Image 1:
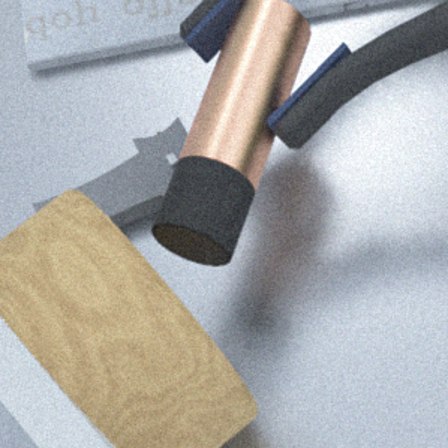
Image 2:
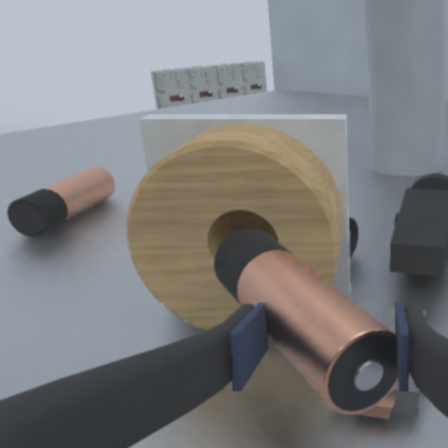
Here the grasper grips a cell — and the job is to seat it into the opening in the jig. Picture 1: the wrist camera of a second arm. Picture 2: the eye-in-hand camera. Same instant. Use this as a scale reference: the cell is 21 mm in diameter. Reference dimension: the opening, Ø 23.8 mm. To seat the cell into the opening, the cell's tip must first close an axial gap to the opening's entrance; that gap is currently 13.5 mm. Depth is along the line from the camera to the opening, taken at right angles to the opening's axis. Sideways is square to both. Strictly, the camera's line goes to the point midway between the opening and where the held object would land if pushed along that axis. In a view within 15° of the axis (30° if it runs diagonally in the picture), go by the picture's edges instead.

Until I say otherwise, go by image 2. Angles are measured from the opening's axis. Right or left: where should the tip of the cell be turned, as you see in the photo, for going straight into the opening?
right
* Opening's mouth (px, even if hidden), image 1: (158, 290)
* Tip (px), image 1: (191, 246)
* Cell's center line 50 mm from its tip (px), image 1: (252, 82)
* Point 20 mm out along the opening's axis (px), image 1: (221, 241)
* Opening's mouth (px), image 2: (243, 243)
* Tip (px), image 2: (246, 260)
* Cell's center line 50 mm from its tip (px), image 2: (322, 332)
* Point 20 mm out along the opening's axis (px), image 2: (228, 268)
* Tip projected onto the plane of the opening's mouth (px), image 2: (255, 244)
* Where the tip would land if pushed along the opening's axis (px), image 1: (148, 279)

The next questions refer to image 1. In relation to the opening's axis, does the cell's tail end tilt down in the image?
No
